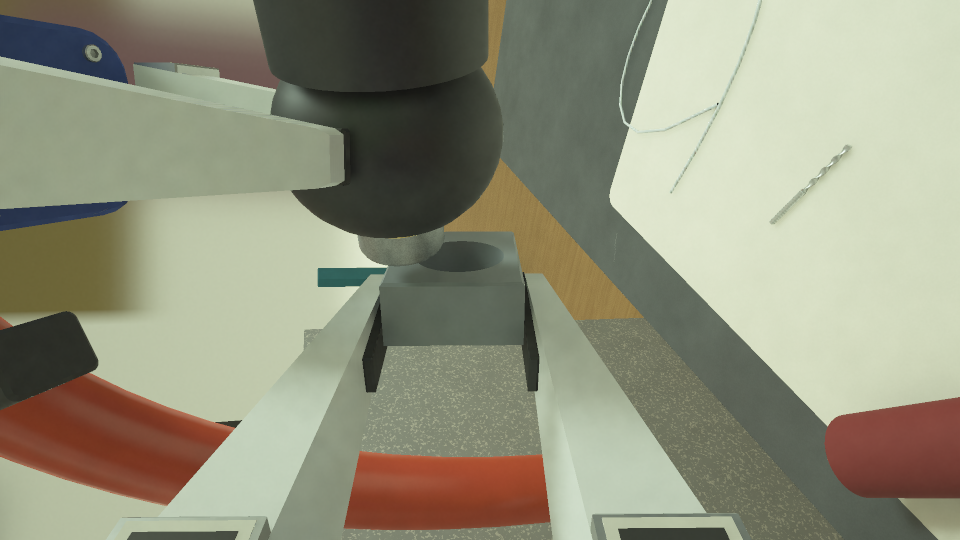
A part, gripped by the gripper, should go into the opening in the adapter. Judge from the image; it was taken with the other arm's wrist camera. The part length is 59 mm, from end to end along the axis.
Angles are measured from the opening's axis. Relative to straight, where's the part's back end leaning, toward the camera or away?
It's leaning toward the camera.
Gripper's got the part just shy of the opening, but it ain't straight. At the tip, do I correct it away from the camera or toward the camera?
Toward
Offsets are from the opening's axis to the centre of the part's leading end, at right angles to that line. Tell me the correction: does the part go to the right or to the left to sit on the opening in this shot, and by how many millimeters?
To the right, 14.1 millimeters
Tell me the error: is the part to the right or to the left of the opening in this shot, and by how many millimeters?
To the left, 14.1 millimeters
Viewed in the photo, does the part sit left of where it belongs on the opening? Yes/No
Yes
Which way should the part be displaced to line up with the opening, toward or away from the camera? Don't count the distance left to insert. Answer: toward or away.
away
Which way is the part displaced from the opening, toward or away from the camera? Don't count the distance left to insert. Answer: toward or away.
toward
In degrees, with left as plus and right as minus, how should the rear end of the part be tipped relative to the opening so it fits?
-2°
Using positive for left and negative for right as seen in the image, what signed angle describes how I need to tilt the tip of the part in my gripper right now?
2°
